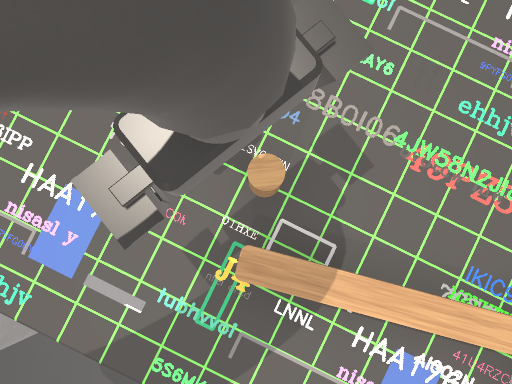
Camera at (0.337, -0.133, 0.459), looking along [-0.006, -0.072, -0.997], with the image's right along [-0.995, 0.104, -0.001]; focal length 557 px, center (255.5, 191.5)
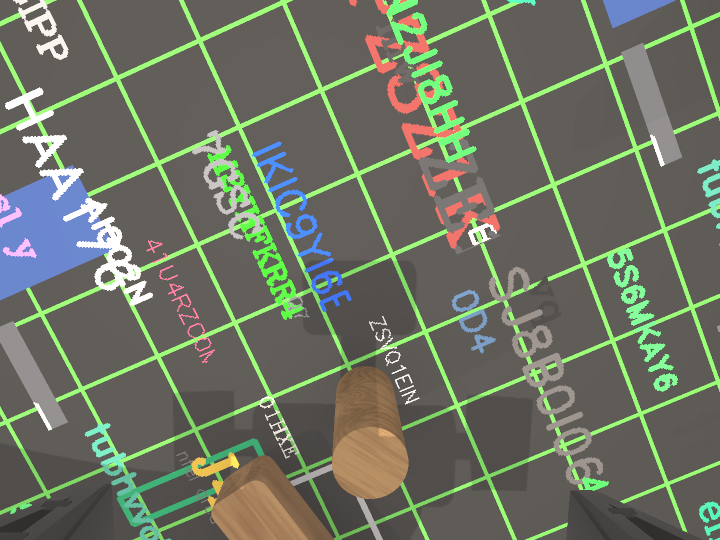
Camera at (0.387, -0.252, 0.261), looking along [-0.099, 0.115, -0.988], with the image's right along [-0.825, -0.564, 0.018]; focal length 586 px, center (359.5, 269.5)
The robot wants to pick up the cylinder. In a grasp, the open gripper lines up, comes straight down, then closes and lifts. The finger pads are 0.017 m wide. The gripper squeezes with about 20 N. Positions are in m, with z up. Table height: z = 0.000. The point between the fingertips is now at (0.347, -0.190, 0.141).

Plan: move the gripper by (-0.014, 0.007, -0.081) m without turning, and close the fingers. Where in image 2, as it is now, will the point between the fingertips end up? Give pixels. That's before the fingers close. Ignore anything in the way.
(367, 426)

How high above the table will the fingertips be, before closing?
0.060 m

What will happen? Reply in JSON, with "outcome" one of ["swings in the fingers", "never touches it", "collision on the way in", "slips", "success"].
{"outcome": "success"}
